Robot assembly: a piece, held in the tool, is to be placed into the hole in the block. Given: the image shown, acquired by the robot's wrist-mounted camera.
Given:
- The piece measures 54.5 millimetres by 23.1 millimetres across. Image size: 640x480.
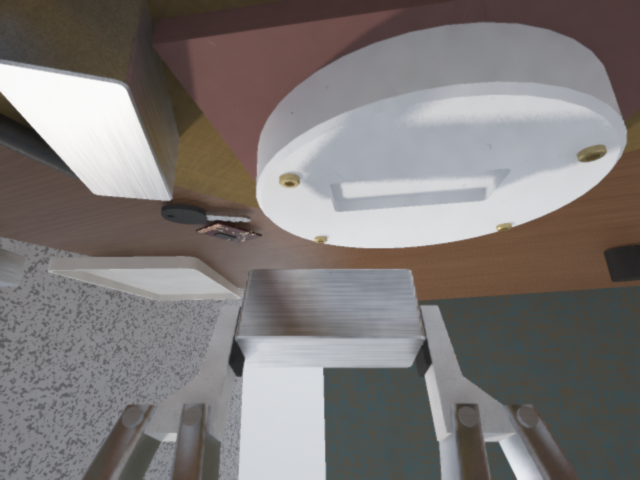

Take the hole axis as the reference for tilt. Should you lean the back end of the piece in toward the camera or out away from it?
away
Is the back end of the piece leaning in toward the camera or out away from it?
toward
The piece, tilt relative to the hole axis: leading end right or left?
Left
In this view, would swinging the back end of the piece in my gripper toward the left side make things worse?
No
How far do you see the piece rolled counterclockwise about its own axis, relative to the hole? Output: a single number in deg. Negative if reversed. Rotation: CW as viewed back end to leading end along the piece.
-8
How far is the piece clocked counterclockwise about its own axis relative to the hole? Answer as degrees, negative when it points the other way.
-8
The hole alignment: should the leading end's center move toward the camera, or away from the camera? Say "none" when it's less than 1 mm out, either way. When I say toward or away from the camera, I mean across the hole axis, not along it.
Toward
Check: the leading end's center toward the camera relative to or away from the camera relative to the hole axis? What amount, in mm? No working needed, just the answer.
Away, 11.7 mm
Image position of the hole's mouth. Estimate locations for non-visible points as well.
(412, 193)
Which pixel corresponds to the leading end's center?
(330, 287)
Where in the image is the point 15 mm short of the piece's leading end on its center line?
(330, 326)
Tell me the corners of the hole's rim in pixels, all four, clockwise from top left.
(326, 184), (513, 168), (486, 200), (335, 212)
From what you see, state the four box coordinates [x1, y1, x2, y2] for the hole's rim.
[326, 168, 513, 212]
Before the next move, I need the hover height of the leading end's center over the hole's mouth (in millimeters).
28.6 mm
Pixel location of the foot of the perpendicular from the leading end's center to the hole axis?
(422, 277)
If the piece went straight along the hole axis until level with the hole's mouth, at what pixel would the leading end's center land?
(327, 213)
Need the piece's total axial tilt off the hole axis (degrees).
25 deg
